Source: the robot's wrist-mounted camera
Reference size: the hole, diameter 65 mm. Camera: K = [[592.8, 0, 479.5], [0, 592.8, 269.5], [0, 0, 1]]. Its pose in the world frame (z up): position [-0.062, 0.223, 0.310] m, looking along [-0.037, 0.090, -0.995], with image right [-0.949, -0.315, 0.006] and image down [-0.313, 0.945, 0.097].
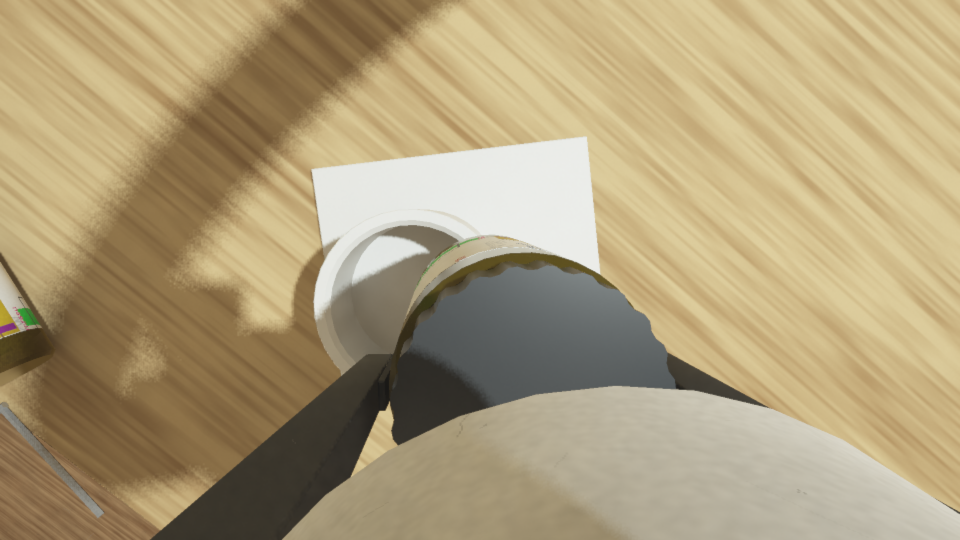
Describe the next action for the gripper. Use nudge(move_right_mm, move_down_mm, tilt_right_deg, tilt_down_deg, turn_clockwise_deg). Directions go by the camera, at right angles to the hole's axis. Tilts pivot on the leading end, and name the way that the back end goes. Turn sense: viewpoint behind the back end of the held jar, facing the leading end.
nudge(-30.7, 1.7, -3, 0, 0)

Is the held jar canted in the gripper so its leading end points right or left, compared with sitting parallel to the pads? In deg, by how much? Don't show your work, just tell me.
left, 3°

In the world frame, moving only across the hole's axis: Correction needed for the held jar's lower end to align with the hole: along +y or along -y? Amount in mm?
+y, 11.3 mm

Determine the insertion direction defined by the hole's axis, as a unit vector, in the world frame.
[0.00, 0.00, -1.00]
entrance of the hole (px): (411, 306)
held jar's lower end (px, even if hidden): (489, 311)
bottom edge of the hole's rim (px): (411, 386)
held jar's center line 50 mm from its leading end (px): (503, 341)
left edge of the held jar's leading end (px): (417, 312)
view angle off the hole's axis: 11°
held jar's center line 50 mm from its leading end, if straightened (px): (493, 341)
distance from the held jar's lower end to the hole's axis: 30.8 mm
